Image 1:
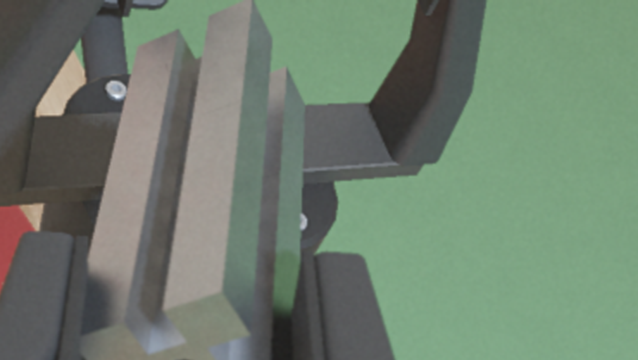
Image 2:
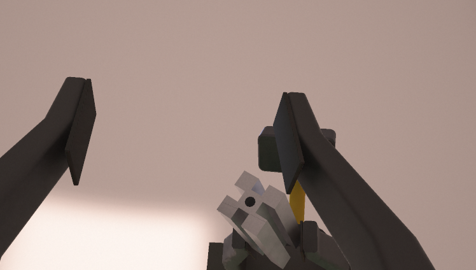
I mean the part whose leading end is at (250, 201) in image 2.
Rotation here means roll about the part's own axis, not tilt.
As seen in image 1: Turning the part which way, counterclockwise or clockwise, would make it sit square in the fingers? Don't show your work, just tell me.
Clockwise
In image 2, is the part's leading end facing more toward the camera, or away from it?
Toward
